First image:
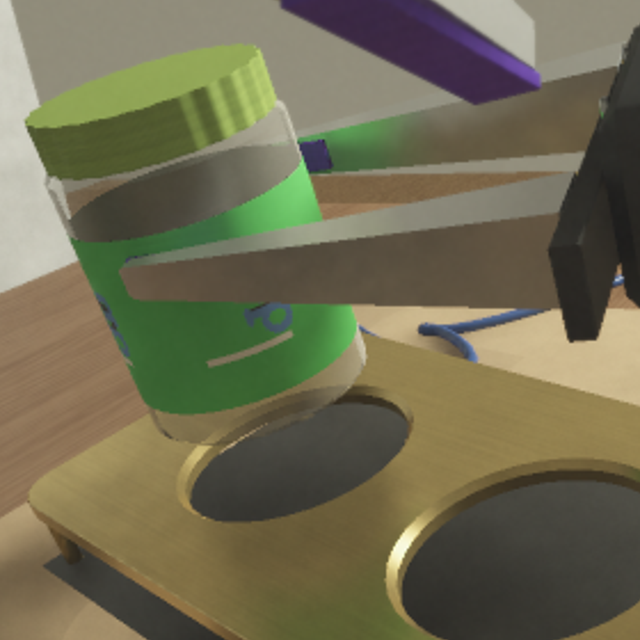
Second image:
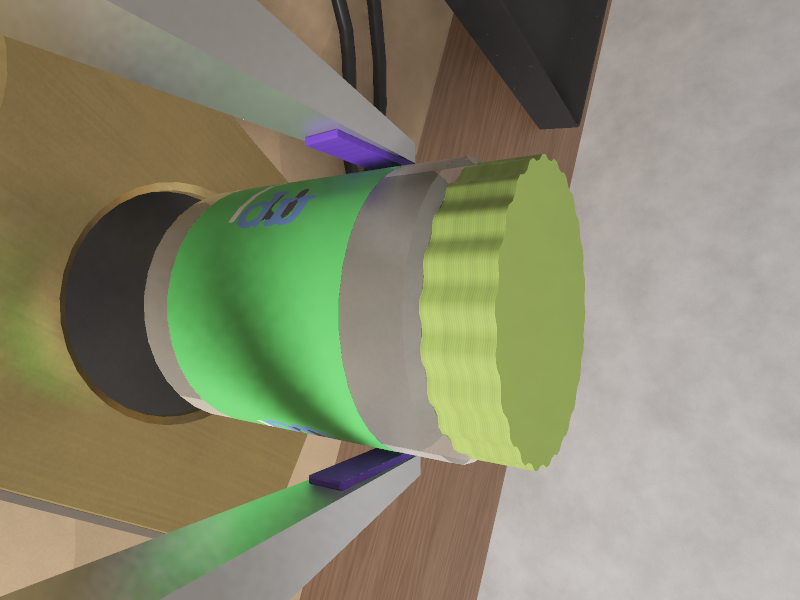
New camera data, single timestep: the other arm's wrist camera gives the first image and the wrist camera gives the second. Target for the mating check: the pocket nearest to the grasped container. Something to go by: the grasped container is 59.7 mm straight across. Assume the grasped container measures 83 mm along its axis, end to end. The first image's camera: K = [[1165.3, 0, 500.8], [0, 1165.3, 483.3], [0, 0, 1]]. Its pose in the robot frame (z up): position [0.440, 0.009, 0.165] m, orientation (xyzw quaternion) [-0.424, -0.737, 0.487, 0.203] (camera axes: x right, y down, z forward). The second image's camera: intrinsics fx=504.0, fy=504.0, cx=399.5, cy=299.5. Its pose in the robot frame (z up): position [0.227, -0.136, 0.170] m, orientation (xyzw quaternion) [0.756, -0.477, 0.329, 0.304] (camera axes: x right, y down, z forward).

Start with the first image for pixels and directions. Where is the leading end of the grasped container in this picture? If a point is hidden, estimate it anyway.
(262, 389)
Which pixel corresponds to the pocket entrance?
(294, 448)
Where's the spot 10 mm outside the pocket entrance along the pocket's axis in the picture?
(283, 418)
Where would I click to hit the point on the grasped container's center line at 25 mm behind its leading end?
(230, 306)
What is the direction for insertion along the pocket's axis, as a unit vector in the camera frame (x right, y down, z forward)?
[0.23, 0.82, 0.53]
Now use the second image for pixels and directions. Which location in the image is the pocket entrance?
(191, 303)
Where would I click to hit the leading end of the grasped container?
(244, 304)
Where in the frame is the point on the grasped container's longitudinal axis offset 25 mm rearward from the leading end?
(314, 305)
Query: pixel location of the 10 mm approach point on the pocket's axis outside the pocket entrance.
(213, 304)
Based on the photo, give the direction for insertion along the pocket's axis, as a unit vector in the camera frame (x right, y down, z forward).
[-0.85, -0.01, 0.53]
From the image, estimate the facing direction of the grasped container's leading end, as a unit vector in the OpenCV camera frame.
[-0.85, -0.01, 0.53]
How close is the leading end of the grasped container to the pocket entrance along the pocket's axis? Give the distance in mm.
19.6 mm
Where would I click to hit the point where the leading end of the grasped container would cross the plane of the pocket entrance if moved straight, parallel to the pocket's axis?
(199, 303)
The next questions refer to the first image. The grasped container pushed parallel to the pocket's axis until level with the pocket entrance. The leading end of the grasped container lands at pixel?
(286, 449)
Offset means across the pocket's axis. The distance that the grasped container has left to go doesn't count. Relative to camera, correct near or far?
Near
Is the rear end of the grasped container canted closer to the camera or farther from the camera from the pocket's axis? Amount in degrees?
0 deg
